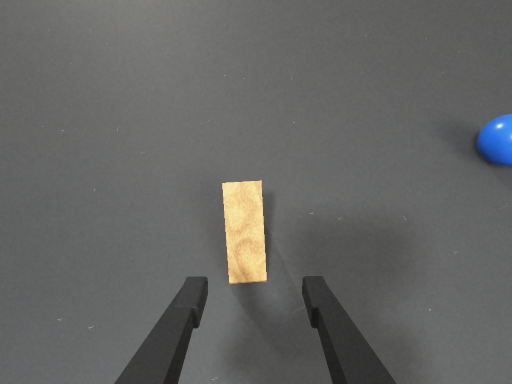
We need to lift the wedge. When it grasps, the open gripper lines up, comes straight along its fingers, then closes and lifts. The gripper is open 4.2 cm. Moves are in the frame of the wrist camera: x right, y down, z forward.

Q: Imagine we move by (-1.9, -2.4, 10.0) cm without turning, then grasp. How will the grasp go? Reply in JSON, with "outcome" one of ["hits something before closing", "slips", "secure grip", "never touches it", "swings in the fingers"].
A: {"outcome": "hits something before closing"}

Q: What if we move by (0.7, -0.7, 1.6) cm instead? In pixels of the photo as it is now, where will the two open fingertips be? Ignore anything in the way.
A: (227, 260) and (311, 260)

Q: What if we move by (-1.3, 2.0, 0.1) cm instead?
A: (178, 330) and (272, 330)
